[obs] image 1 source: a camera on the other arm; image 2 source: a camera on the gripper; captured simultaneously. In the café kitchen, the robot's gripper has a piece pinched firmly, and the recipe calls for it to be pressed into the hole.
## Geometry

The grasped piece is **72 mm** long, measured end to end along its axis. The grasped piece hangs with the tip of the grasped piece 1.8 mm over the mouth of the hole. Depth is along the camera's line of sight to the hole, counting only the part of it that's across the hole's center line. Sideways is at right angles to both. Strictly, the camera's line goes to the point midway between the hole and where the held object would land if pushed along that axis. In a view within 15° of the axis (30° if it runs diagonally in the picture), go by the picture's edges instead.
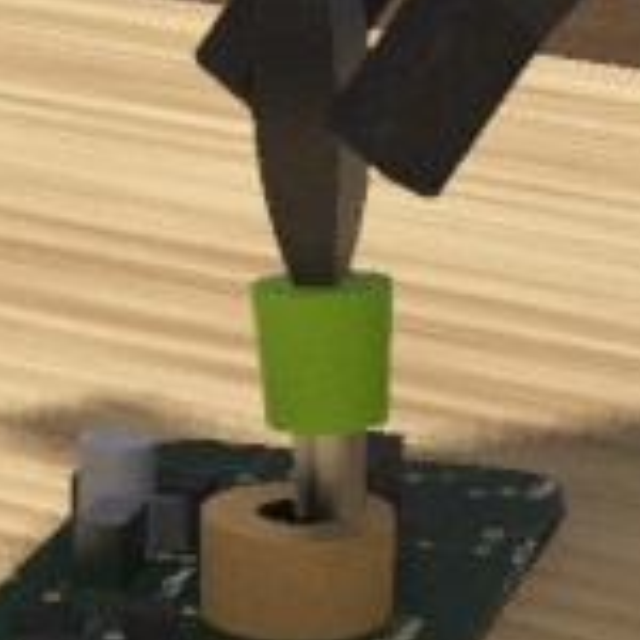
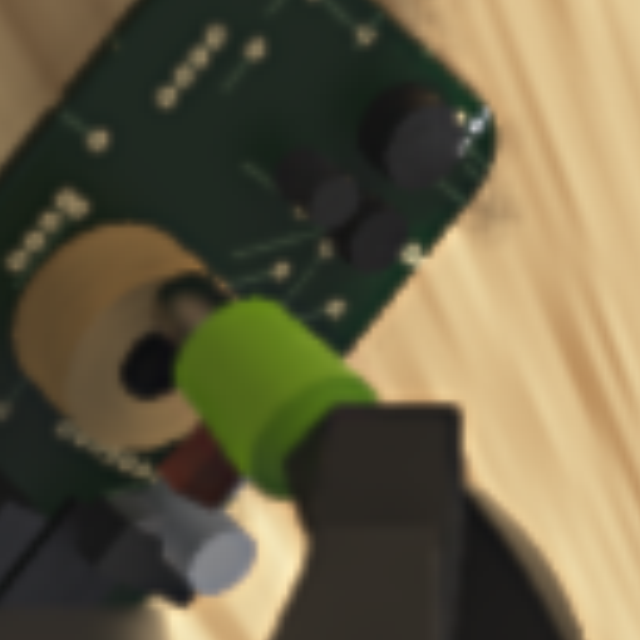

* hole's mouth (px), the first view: (298, 511)
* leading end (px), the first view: (331, 512)
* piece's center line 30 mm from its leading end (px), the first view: (312, 83)
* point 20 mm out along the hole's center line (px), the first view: (304, 239)
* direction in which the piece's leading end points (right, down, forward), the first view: [0.04, 0.94, 0.33]
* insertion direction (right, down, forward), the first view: [-0.02, 0.91, 0.41]
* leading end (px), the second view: (181, 300)
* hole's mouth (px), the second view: (159, 363)
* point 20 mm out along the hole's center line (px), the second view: (316, 513)
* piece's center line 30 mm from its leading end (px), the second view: (440, 567)
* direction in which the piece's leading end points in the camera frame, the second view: [-0.65, -0.58, 0.49]
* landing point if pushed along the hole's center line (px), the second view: (168, 287)
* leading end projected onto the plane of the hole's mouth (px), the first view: (330, 536)
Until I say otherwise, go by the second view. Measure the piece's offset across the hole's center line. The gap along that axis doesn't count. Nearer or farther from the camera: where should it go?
farther
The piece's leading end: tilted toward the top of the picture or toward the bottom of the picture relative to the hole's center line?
up
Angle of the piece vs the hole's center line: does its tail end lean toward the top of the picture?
no
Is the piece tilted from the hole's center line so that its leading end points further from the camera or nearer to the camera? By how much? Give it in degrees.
nearer, 5°
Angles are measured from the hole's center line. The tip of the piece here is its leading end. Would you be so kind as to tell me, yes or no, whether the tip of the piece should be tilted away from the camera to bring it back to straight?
Yes
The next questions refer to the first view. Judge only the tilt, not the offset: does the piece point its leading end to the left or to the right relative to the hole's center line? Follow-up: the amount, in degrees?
right, 4°
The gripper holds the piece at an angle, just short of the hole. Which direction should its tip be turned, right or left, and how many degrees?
Left, 4 degrees
